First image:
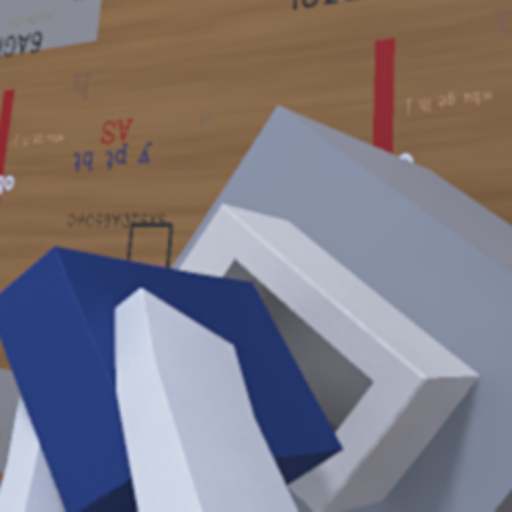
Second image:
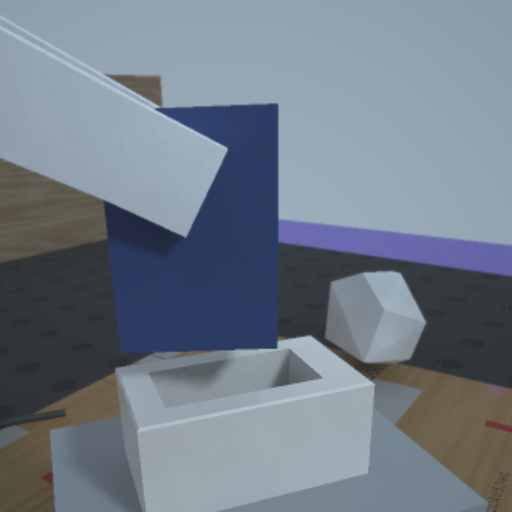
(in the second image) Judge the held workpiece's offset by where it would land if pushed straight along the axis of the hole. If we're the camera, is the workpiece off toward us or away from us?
toward us

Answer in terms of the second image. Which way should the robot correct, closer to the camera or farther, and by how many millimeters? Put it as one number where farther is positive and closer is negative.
+1 mm

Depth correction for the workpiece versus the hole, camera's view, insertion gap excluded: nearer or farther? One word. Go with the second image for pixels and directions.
farther

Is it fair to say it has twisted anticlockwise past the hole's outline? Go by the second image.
No

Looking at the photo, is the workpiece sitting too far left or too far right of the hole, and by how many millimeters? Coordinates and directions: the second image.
Too far left, 8 mm

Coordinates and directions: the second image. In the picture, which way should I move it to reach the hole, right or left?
right

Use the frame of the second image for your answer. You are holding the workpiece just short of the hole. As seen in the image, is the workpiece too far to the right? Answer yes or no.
No
